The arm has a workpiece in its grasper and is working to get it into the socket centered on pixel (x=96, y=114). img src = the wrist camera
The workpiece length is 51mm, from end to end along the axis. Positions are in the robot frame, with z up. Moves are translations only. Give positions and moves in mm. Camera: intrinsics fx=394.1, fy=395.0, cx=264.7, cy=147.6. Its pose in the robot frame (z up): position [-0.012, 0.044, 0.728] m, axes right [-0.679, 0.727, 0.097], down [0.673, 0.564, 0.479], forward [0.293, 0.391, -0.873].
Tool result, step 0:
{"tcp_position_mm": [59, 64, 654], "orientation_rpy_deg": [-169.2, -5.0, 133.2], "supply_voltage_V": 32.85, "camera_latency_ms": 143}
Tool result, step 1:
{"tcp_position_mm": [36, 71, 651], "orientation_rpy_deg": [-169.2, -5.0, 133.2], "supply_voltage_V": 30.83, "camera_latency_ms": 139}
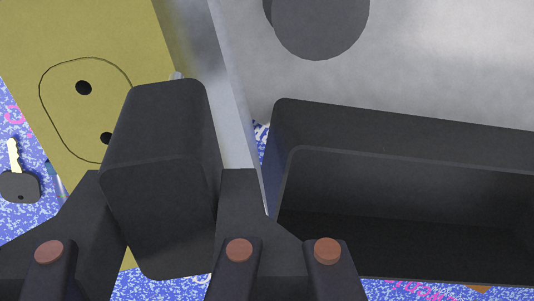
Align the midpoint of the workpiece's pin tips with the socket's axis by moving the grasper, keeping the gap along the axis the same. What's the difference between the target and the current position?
[25, -18, 0]

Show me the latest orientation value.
[-169.2, -5.0, 133.2]

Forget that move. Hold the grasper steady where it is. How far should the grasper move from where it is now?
[0, 0, 0]
